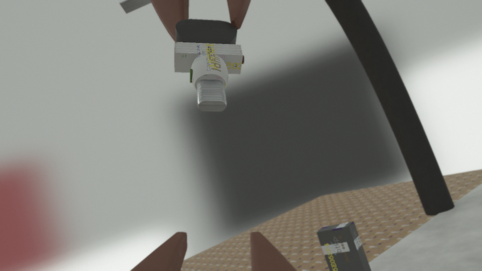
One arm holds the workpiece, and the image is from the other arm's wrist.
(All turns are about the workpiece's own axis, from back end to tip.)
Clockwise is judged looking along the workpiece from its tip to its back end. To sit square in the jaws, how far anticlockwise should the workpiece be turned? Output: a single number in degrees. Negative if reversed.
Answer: 28
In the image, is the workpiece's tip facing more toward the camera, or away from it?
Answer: toward
